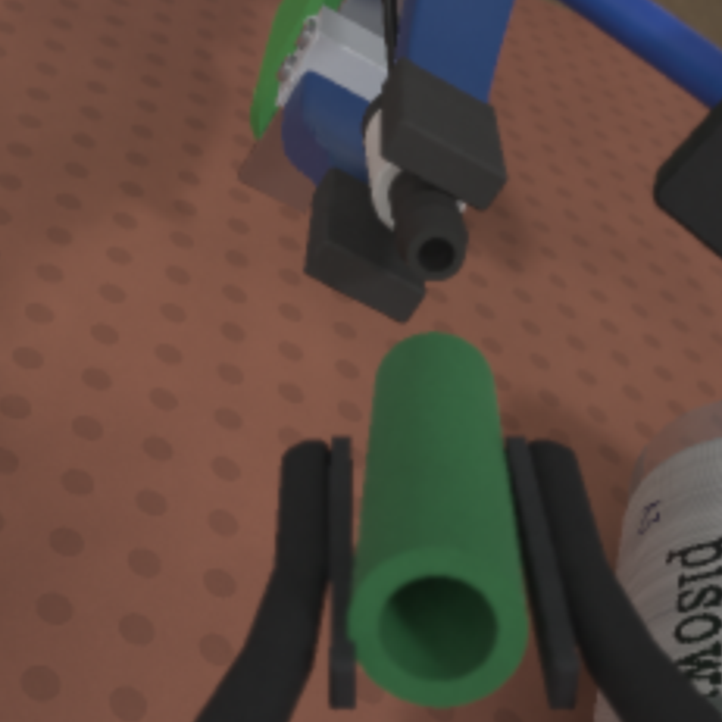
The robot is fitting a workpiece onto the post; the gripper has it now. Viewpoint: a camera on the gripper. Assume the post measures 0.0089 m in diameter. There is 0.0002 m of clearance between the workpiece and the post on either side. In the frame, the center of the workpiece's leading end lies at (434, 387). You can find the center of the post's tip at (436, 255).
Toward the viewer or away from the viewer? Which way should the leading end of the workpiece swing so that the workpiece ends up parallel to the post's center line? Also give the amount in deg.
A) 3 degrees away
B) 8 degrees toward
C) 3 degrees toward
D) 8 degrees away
B

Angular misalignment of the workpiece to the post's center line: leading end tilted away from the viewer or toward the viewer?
Away

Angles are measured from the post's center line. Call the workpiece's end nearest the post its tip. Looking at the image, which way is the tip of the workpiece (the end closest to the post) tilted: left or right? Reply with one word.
right

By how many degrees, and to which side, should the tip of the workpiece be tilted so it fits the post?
4° to the left

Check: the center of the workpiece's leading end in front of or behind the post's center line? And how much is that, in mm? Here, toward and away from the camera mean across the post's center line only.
12.5 mm behind

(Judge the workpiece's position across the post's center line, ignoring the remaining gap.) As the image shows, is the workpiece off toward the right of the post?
No

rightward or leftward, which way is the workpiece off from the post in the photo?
leftward

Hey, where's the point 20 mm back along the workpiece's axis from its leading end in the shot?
(435, 462)

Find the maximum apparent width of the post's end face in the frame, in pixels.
59

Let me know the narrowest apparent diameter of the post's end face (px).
53

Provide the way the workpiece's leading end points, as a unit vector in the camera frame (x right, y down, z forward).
[0.07, -0.24, 0.97]

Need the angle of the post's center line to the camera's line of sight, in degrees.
23

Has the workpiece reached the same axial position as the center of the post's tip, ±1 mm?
No

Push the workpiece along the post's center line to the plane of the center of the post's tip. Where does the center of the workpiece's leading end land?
(427, 353)

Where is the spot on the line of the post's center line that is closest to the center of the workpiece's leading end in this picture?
(443, 284)
